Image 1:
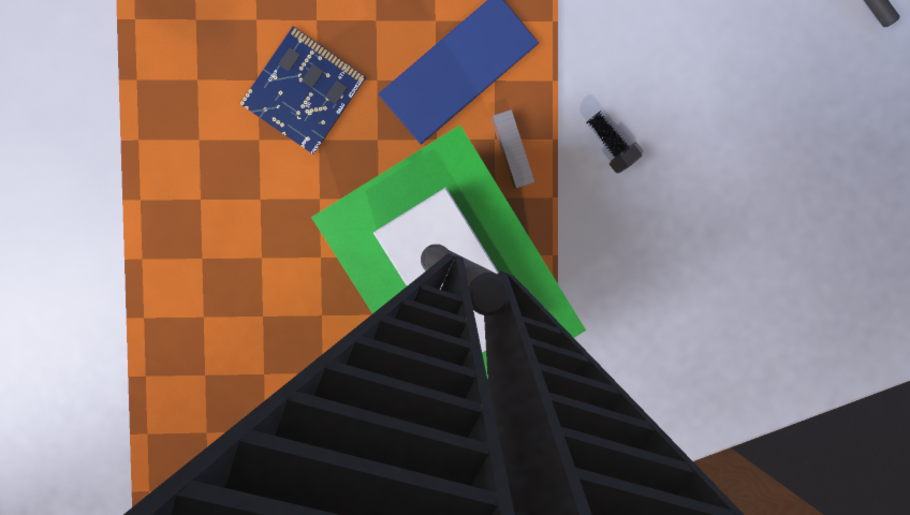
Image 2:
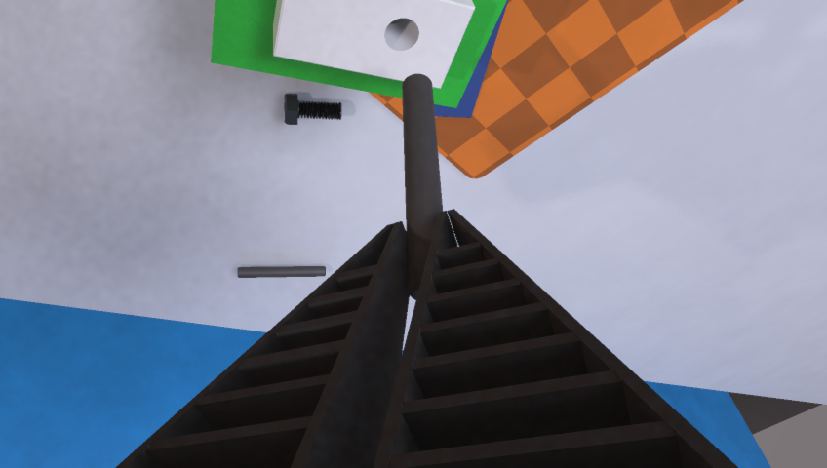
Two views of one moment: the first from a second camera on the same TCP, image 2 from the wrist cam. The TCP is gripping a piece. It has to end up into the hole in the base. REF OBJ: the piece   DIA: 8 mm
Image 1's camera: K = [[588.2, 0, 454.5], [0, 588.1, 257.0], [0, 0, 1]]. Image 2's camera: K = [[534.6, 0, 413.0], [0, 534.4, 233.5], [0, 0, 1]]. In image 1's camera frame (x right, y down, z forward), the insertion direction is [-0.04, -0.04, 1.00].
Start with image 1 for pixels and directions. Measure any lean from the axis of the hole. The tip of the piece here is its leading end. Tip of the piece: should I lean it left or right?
Right.
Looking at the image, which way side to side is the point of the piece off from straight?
Left
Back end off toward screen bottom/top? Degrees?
Toward screen bottom, 3.1°
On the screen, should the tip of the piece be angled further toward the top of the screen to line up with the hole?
No
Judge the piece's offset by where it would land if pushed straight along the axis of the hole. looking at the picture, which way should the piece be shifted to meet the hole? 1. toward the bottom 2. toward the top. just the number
1
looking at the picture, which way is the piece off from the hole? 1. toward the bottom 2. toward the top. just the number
2
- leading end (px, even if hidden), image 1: [437, 259]
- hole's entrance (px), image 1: [436, 259]
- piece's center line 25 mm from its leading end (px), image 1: [452, 269]
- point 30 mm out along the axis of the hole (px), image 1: [436, 264]
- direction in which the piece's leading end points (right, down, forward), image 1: [-0.17, -0.09, 0.98]
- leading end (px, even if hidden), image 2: [417, 84]
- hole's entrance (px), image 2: [401, 34]
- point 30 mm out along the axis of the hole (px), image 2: [420, 96]
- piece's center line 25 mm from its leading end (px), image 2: [420, 151]
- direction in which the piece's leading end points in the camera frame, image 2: [-0.03, -0.80, 0.60]
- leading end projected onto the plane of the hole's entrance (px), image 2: [402, 37]
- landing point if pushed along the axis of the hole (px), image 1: [437, 256]
